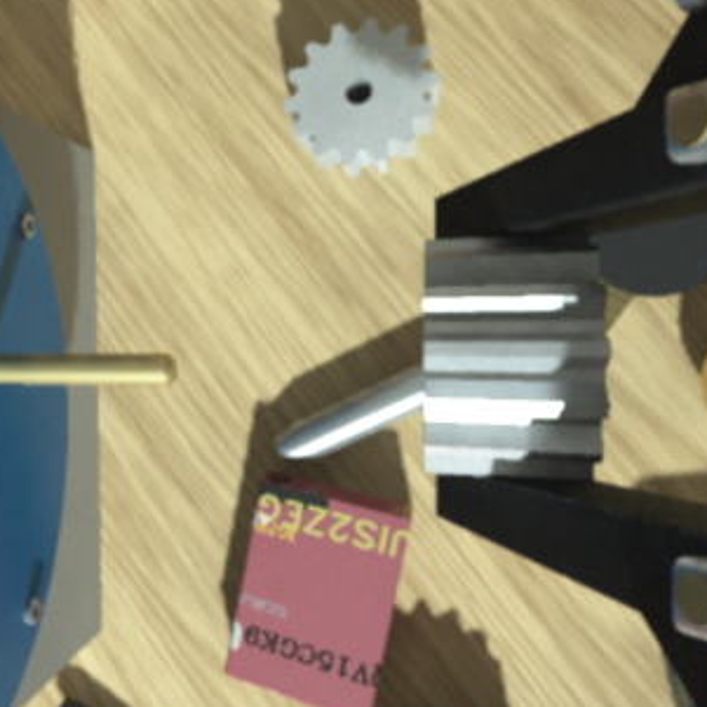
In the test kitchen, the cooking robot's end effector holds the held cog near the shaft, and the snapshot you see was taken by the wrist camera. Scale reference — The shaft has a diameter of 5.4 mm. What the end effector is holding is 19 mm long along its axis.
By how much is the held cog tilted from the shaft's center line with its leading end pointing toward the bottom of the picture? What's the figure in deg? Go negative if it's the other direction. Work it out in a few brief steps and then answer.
Leading end at (424, 355)
10 mm back along its center line: (504, 356)
If it were straight, that would be at (504, 356)
The difference has a component of 0.6 px toward the bottom of the picture
At about 7.25 px/mm, that's 0.6 / 7.25 = 0.1 mm
Its rear end leans asin(0.1 / 10) = 1° that way, so its leading end points toward the top of the picture
So: -1
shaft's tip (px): (174, 369)
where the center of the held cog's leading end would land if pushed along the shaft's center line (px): (172, 355)
